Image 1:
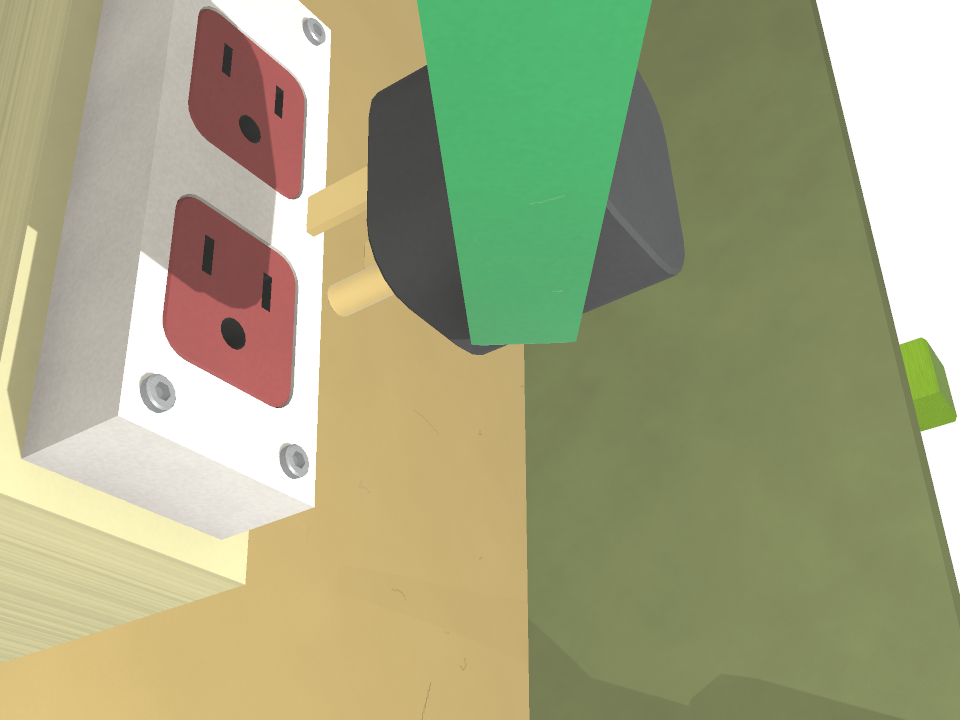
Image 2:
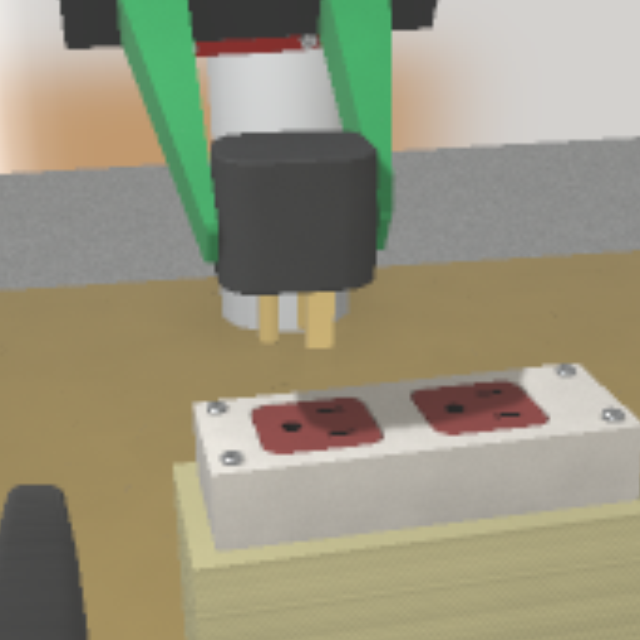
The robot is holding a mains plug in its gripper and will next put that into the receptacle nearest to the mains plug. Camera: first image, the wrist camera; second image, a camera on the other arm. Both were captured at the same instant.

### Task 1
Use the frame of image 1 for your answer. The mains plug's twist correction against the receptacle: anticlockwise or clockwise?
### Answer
The twist correction is anticlockwise.
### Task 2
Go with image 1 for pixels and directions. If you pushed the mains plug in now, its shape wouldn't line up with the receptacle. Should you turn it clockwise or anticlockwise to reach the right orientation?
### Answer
Turn it anticlockwise.
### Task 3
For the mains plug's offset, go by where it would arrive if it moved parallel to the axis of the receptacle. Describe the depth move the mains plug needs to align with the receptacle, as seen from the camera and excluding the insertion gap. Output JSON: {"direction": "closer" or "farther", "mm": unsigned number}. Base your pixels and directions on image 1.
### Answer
{"direction": "farther", "mm": 4.2}
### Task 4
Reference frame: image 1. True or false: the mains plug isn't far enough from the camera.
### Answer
True
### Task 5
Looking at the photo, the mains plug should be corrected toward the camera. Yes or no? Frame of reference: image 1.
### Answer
No
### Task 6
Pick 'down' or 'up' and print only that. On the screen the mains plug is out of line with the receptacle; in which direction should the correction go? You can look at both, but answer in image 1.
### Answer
up
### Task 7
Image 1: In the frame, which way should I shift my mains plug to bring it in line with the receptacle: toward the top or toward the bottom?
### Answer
top
